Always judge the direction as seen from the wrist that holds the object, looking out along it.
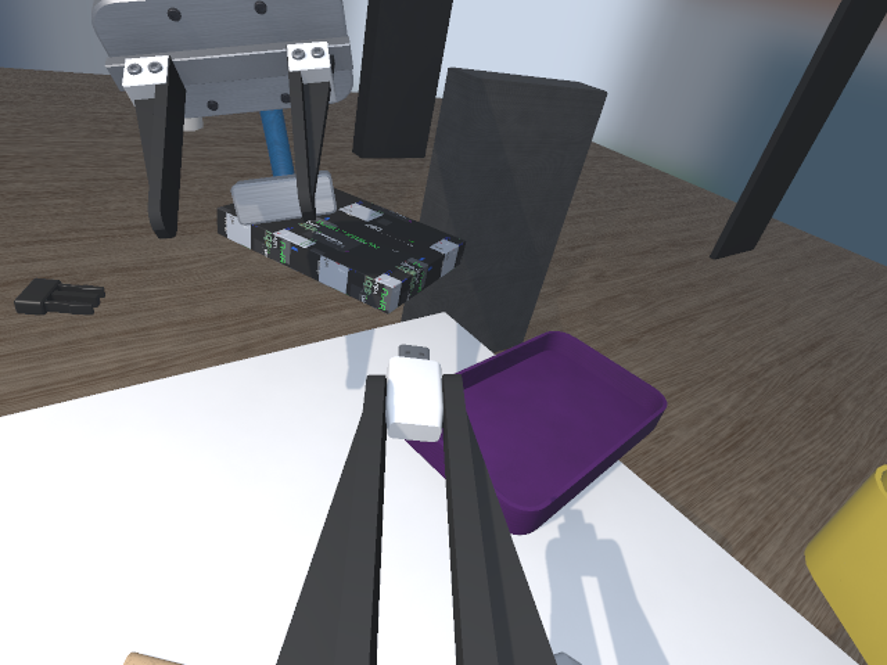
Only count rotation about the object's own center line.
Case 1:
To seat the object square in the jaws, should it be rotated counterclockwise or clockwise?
Counterclockwise
